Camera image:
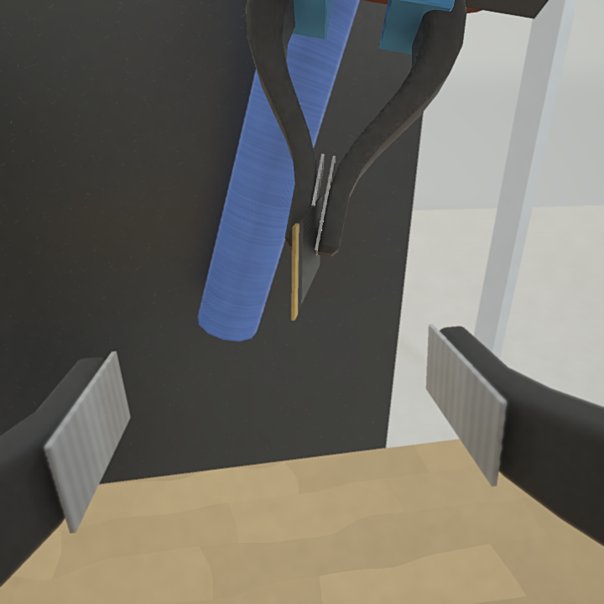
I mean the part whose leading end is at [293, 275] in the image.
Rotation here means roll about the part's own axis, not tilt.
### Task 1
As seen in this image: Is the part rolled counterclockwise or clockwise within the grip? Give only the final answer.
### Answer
Counterclockwise
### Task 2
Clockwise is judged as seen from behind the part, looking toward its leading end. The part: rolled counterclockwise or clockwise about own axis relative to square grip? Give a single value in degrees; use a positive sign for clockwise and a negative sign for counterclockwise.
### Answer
8.4
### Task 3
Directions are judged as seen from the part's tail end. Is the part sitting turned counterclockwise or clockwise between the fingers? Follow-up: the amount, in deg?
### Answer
Clockwise, 8.4°
